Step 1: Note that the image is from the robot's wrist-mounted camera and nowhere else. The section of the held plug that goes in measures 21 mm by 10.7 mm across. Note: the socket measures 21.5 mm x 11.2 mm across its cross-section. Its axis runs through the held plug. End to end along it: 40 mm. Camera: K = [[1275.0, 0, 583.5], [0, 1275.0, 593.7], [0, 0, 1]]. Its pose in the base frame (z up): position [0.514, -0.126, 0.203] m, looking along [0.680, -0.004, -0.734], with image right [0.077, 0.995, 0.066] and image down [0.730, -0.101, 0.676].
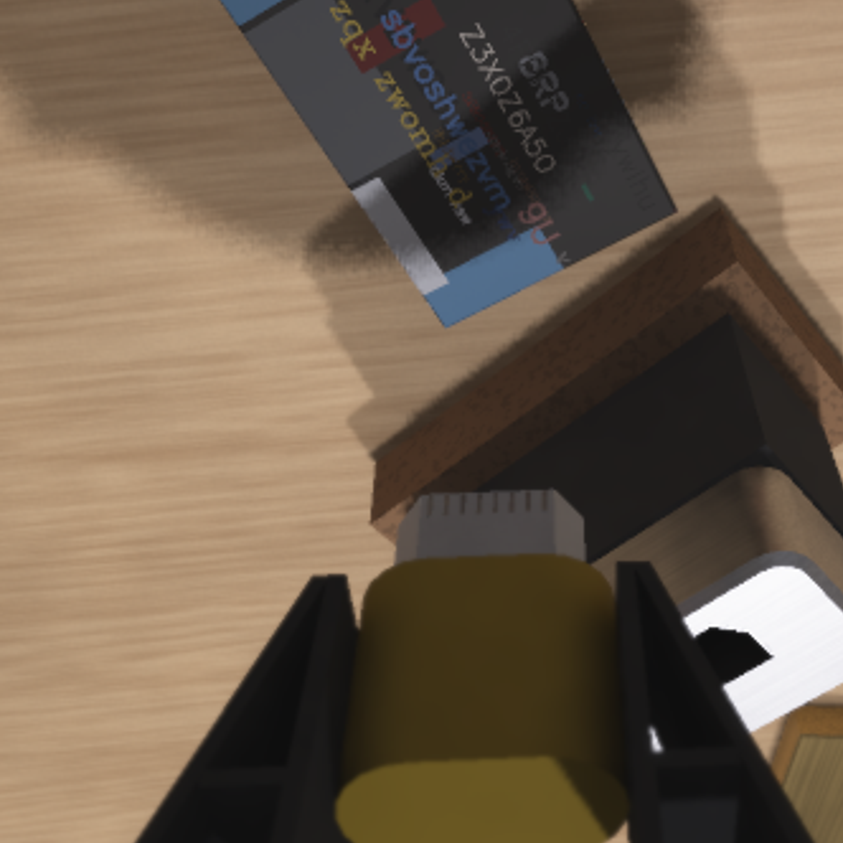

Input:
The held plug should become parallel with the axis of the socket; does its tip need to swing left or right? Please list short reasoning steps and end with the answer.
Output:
Tip at (491, 527)
30 mm back along its center line: (485, 727)
If it were straight, that would be at (495, 724)
The difference has a component of 10.1 px left
At about 10.3 px/mm, that's 10.1 / 10.3 = 1.0 mm
Its tail end leans asin(1.0 / 30) = 2° that way, so its tip points right
=> Left
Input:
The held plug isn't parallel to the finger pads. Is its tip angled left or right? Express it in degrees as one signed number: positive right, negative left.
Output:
0
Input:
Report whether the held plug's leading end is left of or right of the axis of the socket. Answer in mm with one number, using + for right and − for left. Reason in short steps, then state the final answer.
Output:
Tip at (491, 527), socket at (690, 672)
Gap along the axis ≈ 12.3 mm
Pushed straight in, it lands at (490, 462)
Its miss has a component of 174.2 px left
Scale that way ≈ 7.58 px/mm
Offset = 174.2 / 7.58 = 23.0 mm
=> -23.0
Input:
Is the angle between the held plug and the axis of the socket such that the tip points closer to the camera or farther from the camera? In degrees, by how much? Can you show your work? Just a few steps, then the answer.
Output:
Tip at (491, 527)
30 mm back along its center line: (485, 727)
If it were straight, that would be at (495, 724)
The difference has a component of 1.6 px farther from the camera
At about 6.93 px/mm, that's 1.6 / 6.93 = 0.2 mm
Its tail end leans asin(0.2 / 30) = 0° that way
=> 0 degrees
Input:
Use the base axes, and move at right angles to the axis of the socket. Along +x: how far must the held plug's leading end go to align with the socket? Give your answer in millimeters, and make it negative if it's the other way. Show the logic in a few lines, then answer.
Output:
Move right ≈ 23.0 mm, along [-0.01, 1.00, 0.00]
Move farther from the camera ≈ 40.7 mm, along [1.00, 0.01, 0.00]
x: 23.0 × -0.01 + 40.7 × 1.0 = 40.5 mm
=> +40.5
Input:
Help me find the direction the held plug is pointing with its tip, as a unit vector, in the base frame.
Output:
[-0.01, 0.03, -1.00]
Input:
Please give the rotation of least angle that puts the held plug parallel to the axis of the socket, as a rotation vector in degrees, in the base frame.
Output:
[-2, 0, 0]
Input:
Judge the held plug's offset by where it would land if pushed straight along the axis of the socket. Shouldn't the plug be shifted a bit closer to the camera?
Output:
No
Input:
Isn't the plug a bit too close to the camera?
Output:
Yes
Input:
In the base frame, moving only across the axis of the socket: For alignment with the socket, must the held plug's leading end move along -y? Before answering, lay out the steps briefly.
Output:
Move right ≈ 23.0 mm, along [-0.01, 1.00, 0.00]
Move farther from the camera ≈ 40.7 mm, along [1.00, 0.01, 0.00]
y: 23.0 × 1.0 + 40.7 × 0.01 = 23.4 mm
=> No
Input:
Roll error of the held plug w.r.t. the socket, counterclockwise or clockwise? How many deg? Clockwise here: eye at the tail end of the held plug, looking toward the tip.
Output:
37 degrees clockwise
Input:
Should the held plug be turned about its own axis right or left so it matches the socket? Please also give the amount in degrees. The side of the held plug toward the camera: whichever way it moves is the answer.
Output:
37 degrees left
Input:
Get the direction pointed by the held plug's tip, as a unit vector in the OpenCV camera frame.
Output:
[-0.03, -0.69, 0.73]
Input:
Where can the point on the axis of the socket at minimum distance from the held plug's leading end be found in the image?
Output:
(701, 737)
